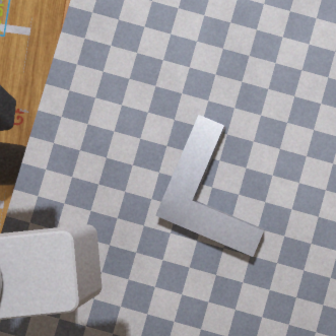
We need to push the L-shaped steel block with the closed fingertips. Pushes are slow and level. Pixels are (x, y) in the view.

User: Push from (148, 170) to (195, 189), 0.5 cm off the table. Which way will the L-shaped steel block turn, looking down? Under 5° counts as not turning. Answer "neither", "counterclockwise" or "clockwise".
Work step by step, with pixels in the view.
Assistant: In the view, it goes mostly right.
The center of mass is at (204, 194).
The push's line passes through the center of mass.
Pushing right, through the center of mass, slides it with almost no turn.
Answer: neither
